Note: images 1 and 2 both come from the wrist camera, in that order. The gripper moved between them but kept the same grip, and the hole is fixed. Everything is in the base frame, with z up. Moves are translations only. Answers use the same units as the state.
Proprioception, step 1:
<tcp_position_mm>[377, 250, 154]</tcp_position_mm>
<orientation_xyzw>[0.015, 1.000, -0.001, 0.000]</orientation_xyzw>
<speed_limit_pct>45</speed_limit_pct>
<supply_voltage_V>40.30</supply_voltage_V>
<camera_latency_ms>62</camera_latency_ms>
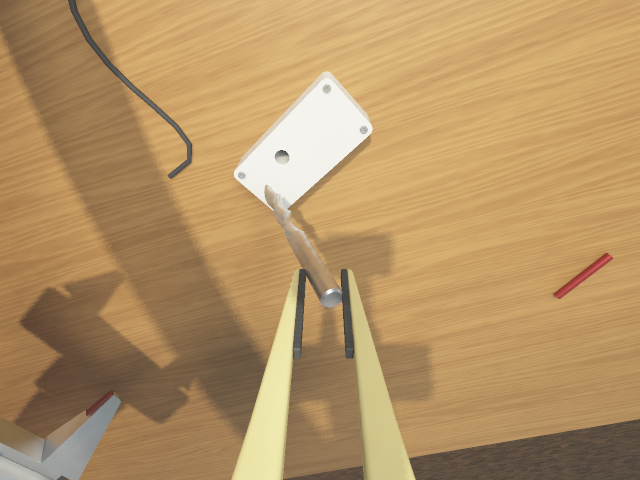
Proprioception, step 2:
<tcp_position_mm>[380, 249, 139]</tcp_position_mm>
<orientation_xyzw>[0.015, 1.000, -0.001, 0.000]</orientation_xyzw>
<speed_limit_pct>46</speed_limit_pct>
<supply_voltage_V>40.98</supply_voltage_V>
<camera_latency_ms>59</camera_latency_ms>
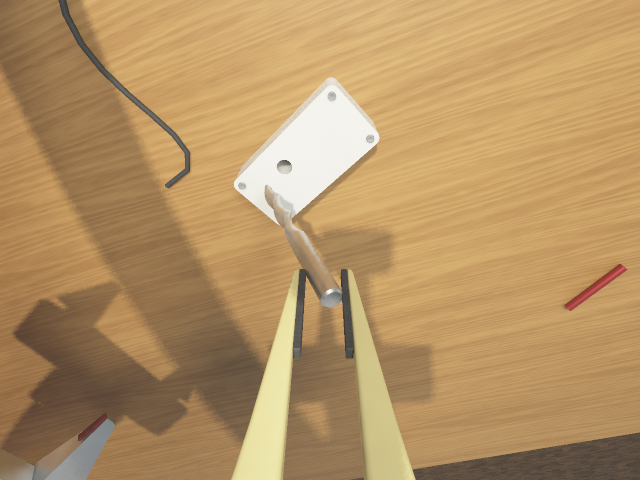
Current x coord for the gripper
380
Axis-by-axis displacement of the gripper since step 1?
[3, -1, -15]
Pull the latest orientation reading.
[0.015, 1.000, -0.001, 0.000]
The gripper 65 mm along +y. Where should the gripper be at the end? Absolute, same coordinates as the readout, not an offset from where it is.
[380, 314, 139]
